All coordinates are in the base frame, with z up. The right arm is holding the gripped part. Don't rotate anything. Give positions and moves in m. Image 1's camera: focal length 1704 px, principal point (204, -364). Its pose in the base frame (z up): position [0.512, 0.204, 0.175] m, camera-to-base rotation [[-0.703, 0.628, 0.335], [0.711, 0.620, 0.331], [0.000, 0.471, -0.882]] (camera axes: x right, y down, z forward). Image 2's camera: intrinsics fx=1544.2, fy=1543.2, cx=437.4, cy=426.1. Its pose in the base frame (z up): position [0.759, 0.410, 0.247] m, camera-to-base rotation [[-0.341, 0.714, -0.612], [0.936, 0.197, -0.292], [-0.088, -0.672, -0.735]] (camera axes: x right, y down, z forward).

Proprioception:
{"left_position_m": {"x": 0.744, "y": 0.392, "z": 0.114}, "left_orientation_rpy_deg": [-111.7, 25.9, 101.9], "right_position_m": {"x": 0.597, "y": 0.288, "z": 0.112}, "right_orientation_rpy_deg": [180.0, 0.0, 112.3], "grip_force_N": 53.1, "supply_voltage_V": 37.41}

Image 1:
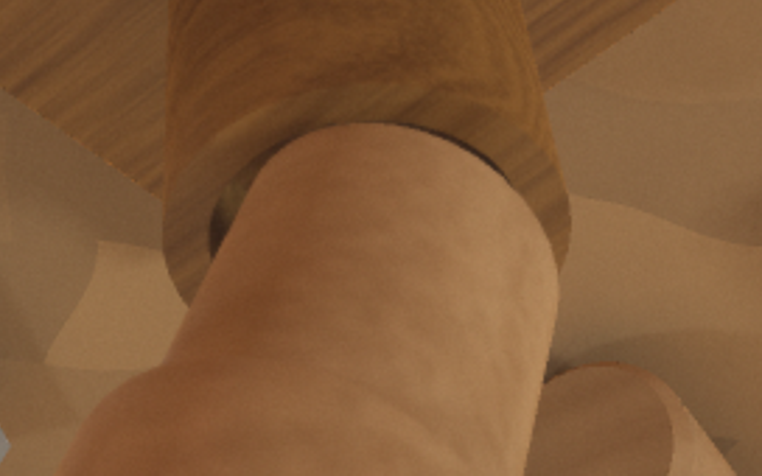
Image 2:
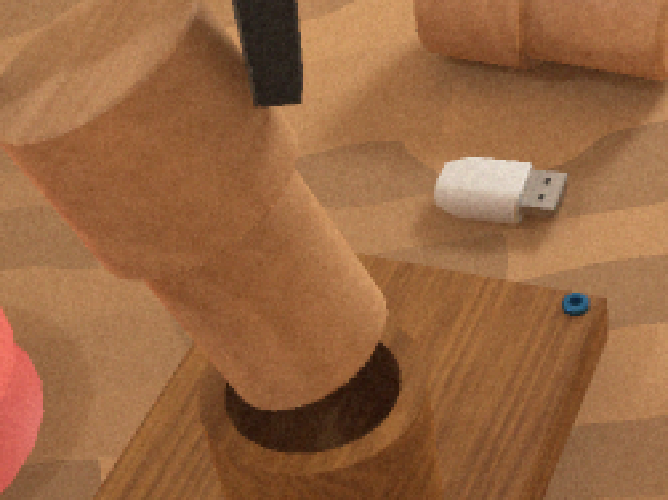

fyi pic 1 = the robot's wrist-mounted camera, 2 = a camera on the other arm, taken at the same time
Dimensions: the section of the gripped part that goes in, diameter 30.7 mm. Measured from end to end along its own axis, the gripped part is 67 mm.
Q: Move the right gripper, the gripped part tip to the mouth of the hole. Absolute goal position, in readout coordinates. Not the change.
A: {"x": 0.601, "y": 0.289, "z": 0.107}
